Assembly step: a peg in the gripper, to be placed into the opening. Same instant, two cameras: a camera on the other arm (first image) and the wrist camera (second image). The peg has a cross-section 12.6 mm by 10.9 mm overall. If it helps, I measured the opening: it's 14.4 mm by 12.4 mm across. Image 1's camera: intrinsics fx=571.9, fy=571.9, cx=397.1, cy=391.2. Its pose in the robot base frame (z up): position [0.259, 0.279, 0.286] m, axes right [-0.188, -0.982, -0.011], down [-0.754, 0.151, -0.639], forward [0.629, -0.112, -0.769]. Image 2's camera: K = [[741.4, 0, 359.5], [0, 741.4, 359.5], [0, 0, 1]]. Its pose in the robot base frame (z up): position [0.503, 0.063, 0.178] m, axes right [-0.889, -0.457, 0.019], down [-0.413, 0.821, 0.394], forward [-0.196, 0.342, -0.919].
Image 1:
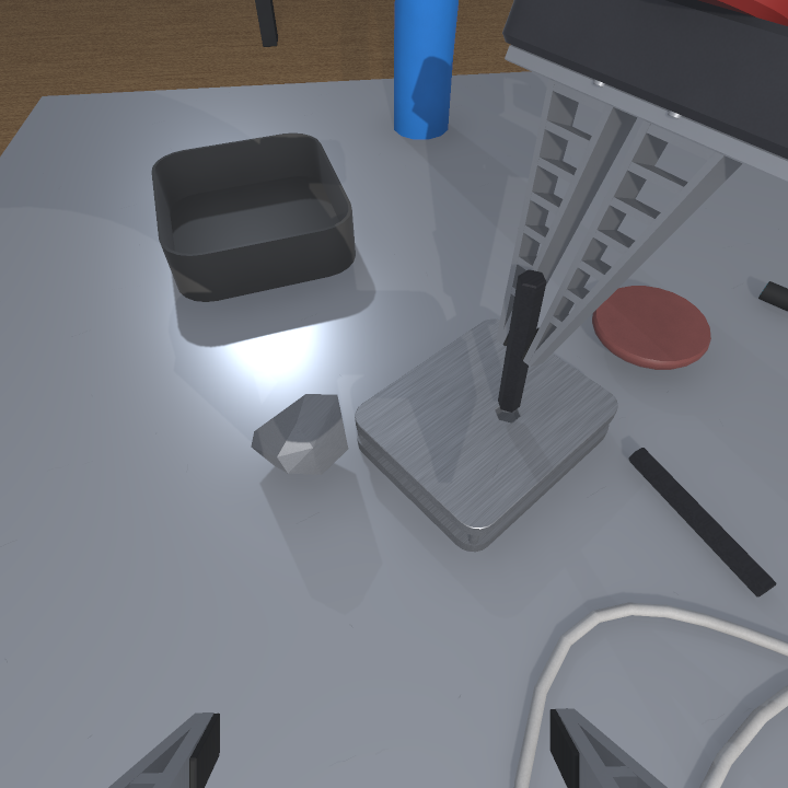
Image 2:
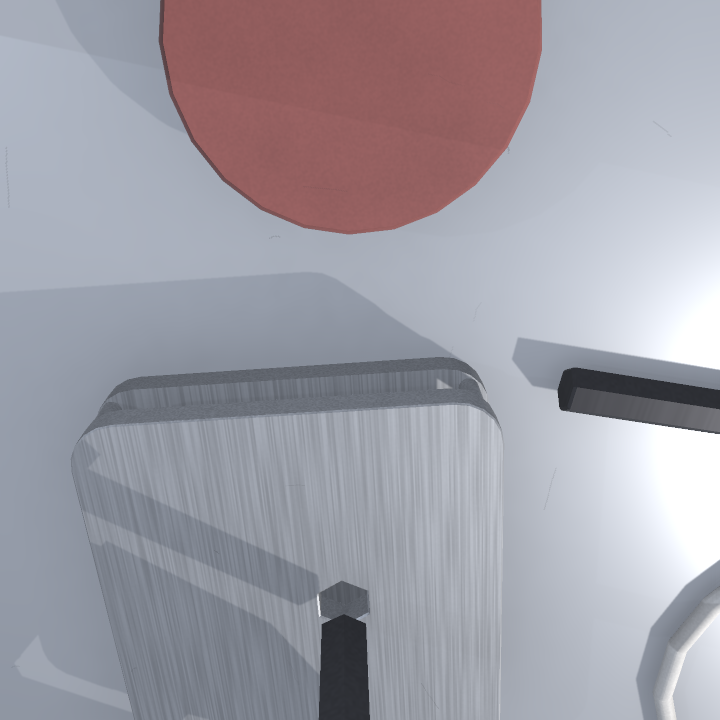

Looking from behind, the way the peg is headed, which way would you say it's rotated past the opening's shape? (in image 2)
Clockwise.
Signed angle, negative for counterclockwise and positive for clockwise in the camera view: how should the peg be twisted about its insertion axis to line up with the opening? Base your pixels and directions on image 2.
-4°
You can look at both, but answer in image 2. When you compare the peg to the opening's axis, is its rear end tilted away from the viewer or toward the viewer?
away
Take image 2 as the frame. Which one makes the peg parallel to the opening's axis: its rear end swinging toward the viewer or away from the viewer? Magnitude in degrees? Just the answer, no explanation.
2 degrees toward
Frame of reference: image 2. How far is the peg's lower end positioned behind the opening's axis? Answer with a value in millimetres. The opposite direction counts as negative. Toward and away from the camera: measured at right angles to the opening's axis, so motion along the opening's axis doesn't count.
1.1
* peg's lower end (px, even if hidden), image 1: (508, 404)
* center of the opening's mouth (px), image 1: (507, 412)
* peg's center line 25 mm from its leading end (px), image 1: (514, 375)
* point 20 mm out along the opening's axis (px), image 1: (512, 390)
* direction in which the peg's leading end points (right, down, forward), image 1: [0.04, 0.62, 0.79]
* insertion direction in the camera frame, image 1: [0.01, 0.64, 0.77]
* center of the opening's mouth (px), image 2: (343, 604)
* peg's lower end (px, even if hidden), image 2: (343, 631)
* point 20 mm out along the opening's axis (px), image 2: (343, 663)
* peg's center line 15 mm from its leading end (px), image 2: (344, 680)
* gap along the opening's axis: 8.4 mm
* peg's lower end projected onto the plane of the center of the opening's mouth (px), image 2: (343, 607)
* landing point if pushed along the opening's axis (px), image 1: (506, 413)
